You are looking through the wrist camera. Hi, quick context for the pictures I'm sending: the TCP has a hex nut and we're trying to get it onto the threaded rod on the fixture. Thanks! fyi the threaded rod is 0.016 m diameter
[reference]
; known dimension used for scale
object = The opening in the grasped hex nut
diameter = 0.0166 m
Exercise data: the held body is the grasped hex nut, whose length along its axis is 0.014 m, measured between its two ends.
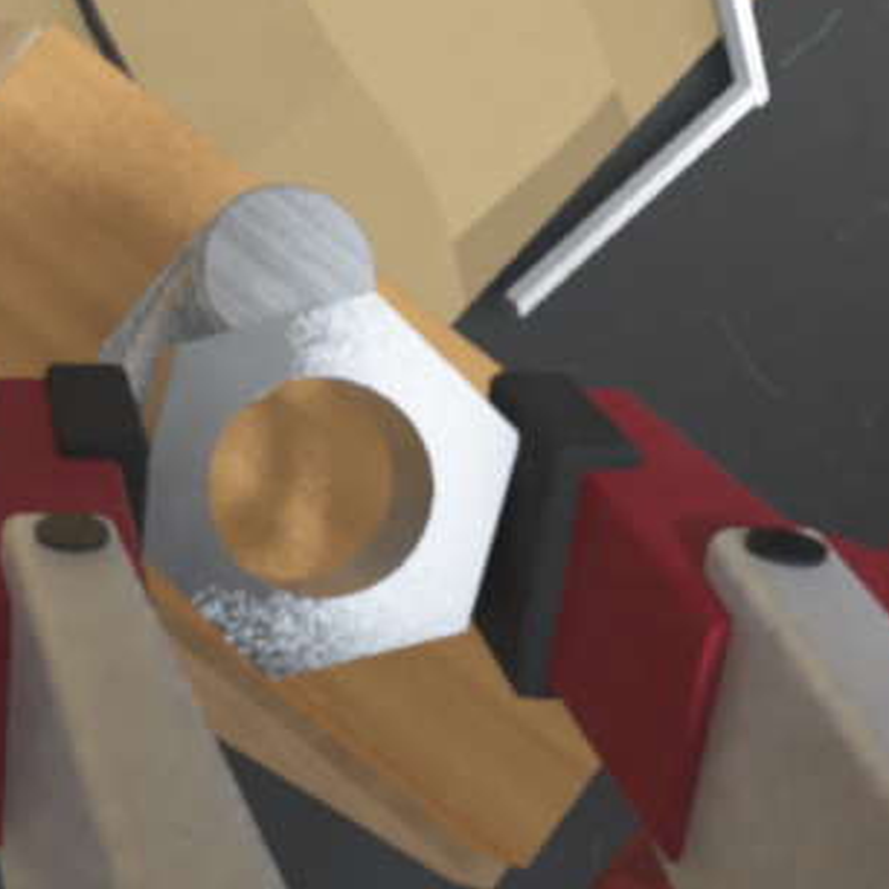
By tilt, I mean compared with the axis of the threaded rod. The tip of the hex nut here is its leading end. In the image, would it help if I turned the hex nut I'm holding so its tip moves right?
No
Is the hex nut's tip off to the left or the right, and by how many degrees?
The right, 5.2°
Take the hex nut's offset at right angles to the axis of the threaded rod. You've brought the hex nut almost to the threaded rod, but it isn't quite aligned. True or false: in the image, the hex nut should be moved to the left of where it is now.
False
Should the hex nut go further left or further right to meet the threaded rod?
right
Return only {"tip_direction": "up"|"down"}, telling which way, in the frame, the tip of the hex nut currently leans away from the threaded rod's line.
{"tip_direction": "up"}
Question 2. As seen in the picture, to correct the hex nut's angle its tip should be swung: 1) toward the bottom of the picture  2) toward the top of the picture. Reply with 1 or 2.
1
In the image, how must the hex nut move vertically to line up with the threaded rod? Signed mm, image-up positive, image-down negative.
+19 mm
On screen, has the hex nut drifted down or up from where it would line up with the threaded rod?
Down
